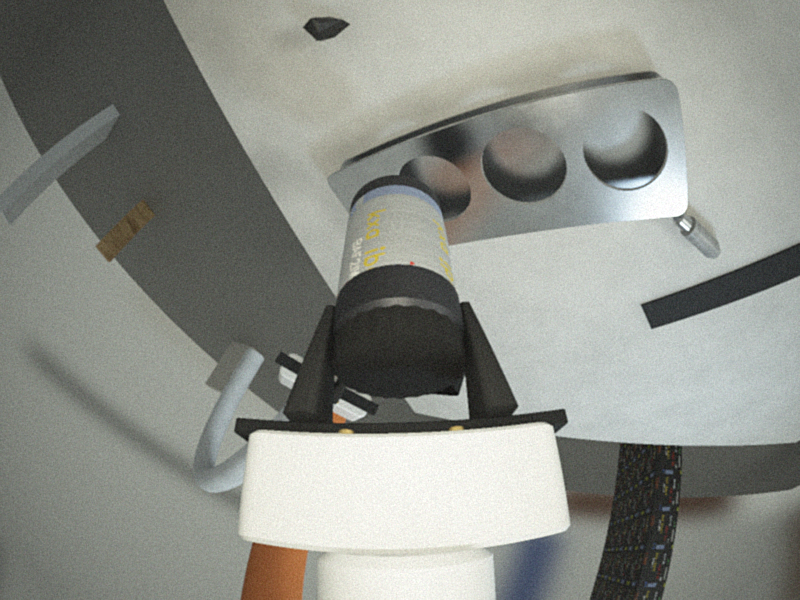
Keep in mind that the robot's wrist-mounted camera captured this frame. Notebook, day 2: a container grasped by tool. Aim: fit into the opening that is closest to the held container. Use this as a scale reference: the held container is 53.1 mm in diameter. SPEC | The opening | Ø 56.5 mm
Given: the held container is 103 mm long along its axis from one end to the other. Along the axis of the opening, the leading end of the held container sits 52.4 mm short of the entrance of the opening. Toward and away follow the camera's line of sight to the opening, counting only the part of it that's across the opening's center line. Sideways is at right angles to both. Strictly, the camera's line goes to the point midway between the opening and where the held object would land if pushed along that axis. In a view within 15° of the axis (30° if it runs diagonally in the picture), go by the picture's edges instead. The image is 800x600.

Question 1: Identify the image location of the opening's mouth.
[432, 190]
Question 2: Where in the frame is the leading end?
[395, 213]
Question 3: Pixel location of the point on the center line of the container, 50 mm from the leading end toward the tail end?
[396, 272]
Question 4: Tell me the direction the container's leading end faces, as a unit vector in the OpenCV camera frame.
[-0.02, -0.78, 0.63]
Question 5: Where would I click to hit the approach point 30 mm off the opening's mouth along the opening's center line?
[420, 213]
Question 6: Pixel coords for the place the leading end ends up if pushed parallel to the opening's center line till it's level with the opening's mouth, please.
[421, 172]
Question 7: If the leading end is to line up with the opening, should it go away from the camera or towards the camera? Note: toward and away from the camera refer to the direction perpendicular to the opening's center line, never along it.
away
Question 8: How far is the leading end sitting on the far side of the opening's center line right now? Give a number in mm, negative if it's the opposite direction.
-9
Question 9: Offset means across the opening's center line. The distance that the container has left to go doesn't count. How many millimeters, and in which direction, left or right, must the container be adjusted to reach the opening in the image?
13 mm, right
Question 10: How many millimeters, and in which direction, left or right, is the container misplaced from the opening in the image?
13 mm, left
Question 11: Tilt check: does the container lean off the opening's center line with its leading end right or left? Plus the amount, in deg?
left, 18.9°
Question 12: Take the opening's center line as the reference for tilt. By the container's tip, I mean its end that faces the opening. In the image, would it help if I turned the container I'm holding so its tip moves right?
Yes
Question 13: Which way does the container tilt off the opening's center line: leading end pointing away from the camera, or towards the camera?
away
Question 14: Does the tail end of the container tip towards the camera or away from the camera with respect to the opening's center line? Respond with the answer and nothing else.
towards
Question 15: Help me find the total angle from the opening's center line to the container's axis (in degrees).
21.9°
